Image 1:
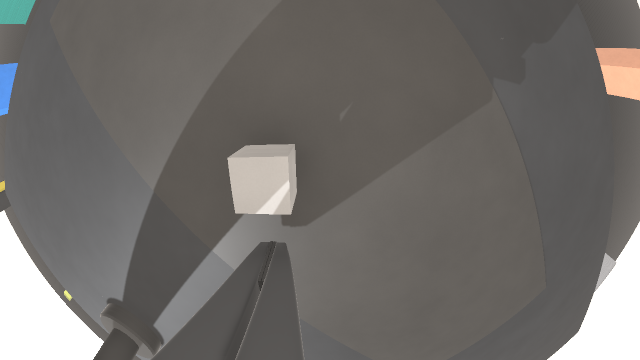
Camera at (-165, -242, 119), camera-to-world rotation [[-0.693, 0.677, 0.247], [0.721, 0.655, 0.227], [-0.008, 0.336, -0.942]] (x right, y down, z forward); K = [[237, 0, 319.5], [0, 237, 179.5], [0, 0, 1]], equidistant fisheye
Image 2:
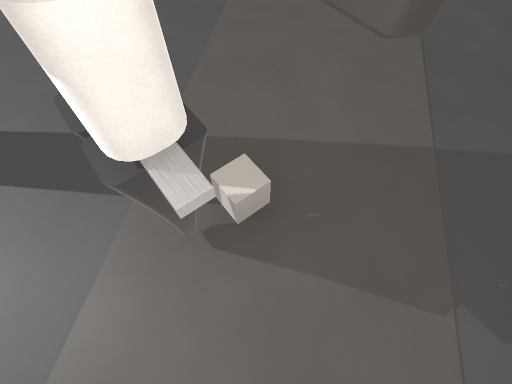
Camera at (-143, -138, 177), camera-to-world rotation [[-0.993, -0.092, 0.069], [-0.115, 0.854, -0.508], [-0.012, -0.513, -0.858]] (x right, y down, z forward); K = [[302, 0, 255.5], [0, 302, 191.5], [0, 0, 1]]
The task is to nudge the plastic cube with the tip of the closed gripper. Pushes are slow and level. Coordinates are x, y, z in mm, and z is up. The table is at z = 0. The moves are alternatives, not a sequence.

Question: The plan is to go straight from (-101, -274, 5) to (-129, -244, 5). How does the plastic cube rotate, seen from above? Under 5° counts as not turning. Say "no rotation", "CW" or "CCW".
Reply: CW

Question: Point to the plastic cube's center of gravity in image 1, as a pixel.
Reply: (266, 176)

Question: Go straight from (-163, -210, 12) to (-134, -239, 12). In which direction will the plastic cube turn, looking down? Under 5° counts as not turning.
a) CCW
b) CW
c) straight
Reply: a

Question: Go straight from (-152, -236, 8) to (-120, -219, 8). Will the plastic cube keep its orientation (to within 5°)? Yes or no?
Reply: No

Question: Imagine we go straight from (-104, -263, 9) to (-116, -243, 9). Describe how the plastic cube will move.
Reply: It slides along with almost no turn.
